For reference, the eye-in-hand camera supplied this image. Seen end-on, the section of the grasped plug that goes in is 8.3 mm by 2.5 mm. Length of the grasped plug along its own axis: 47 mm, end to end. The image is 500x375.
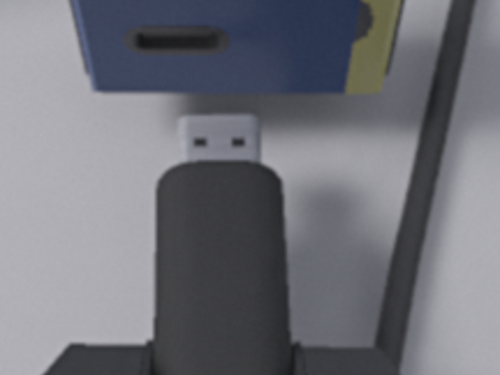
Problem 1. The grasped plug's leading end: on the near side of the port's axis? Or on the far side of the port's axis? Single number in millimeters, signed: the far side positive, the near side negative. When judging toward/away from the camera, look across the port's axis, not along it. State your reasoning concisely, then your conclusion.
Leading end at (218, 120), port at (176, 40)
Gap along the axis ≈ 5.4 mm
Pushed straight in, it lands at (219, 75)
Its miss has a component of 33.5 px to the far side
Scale that way ≈ 6.0 px/mm
Offset = 33.5 / 6.0 = 5.6 mm
Answer: 5.6
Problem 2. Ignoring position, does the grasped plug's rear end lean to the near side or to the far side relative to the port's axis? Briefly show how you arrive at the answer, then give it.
If it were straight, the grasped plug would be seen about 57° from end-on
It's seen about 56° from end-on
Its rear end leans 57 - 56 = 1° to the near side, so its leading end points to the far side
Answer: near side
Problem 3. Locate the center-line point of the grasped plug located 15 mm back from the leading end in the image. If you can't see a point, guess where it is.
(220, 255)
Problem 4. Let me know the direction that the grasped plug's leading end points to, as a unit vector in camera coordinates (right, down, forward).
[-0.01, -0.88, 0.47]
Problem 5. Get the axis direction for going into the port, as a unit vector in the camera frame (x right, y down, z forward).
[0.02, -0.89, 0.45]
